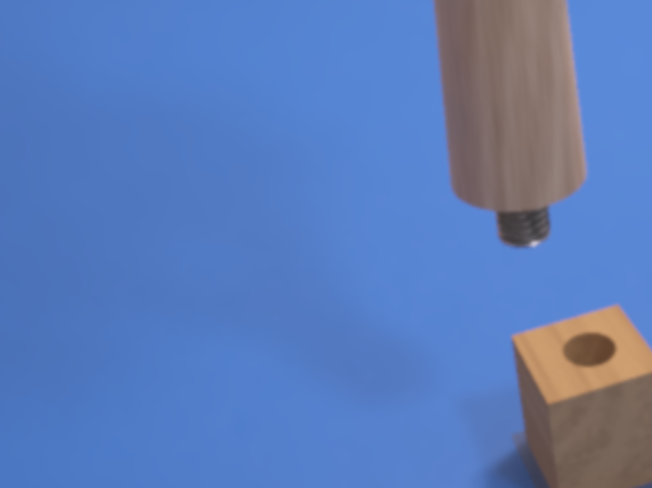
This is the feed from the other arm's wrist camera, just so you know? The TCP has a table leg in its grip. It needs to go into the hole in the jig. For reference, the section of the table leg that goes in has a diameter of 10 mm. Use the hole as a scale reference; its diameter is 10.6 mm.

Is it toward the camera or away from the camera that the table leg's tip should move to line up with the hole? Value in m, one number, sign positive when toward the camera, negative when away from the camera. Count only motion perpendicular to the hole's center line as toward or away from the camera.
-0.0025
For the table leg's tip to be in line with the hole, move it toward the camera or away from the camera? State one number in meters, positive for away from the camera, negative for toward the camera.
0.0025
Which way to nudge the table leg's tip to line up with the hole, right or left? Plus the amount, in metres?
right, 0.0098 m
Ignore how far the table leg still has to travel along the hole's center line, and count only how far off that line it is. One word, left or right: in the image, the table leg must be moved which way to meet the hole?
right
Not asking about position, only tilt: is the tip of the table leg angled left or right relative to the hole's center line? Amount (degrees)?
left, 1°
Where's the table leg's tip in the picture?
[524, 234]
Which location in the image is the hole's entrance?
[589, 349]
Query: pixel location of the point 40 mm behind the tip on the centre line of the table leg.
[502, 24]
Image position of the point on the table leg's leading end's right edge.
[550, 232]
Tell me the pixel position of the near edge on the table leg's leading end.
[525, 249]
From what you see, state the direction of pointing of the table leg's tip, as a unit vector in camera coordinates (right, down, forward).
[0.11, 0.86, 0.50]
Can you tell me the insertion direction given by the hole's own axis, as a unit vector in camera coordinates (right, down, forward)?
[0.12, 0.85, 0.51]
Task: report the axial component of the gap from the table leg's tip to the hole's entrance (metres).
0.0299 m
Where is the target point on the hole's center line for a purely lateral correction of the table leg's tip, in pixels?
[577, 221]
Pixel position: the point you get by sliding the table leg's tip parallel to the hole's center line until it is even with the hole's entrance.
[540, 362]
